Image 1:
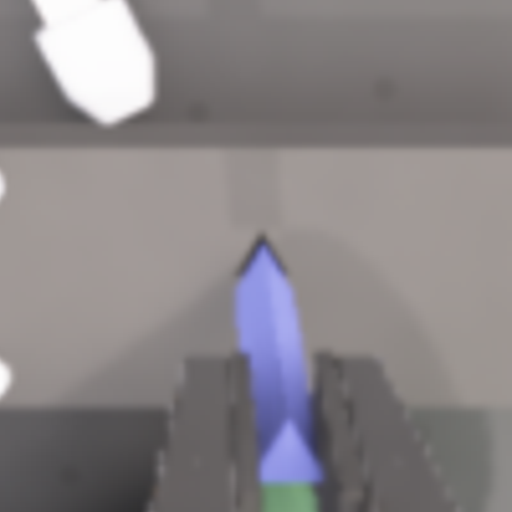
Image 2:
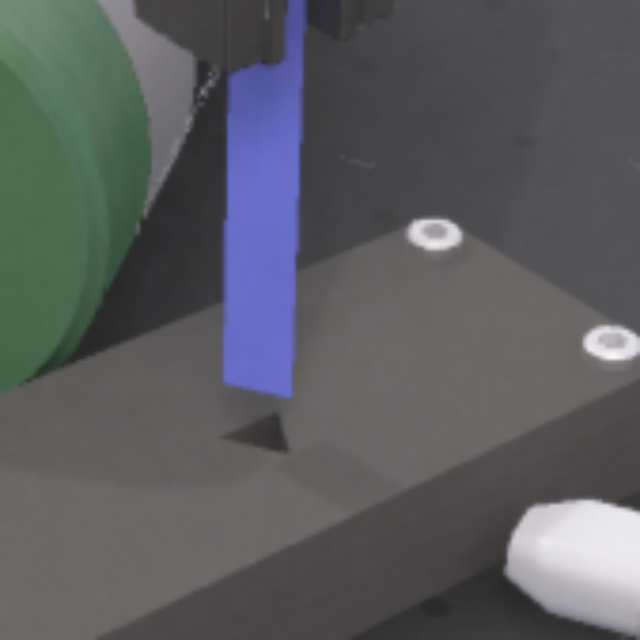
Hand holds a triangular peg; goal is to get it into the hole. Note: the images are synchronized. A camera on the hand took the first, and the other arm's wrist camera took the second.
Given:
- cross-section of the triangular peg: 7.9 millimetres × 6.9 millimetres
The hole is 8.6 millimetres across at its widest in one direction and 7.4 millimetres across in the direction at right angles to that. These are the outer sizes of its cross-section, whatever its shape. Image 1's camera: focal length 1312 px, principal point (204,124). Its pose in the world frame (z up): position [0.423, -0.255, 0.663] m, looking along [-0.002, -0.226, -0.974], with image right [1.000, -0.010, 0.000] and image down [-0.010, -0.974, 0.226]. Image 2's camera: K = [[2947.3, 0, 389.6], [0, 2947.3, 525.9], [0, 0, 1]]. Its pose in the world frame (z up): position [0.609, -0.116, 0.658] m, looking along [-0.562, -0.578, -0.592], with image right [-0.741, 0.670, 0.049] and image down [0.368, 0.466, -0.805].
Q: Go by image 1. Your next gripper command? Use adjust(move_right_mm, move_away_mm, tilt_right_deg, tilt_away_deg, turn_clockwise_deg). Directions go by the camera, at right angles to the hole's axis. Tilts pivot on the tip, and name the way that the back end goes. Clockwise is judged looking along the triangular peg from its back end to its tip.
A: adjust(0.0, 0.1, 0, 0, 0)
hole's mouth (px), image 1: (261,260)
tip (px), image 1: (263,276)
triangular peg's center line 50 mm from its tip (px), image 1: (284,429)
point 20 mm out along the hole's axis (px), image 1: (267,307)
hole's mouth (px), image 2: (262,434)
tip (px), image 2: (264,379)
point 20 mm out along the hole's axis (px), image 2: (266,281)
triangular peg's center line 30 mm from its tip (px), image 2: (271,139)
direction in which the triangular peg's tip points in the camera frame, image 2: [-0.05, 0.80, 0.59]
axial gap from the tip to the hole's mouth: 7.4 mm
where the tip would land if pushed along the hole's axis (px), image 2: (262,435)
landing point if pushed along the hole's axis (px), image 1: (261,260)
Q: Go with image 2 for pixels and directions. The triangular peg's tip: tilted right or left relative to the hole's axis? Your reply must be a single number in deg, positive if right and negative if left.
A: 0.0
